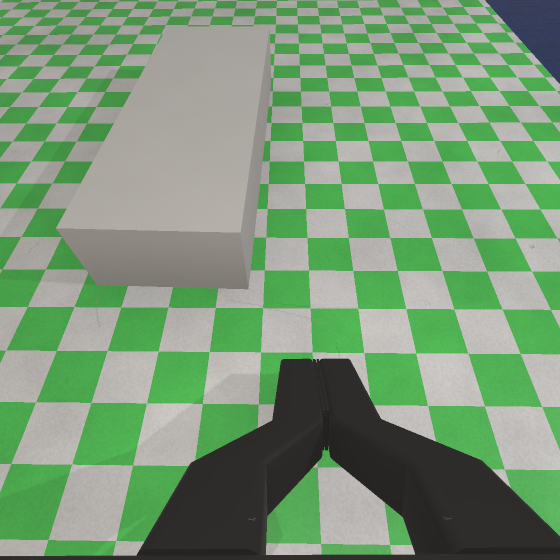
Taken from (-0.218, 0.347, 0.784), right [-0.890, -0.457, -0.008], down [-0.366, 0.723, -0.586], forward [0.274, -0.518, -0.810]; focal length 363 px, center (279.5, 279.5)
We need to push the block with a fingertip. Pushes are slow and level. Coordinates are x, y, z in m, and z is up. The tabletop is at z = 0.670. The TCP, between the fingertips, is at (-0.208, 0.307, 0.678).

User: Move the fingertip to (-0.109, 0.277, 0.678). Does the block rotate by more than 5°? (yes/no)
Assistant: yes

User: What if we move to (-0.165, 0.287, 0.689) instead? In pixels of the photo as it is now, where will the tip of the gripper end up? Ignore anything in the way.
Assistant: (223, 258)

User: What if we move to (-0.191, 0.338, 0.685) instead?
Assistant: (203, 443)
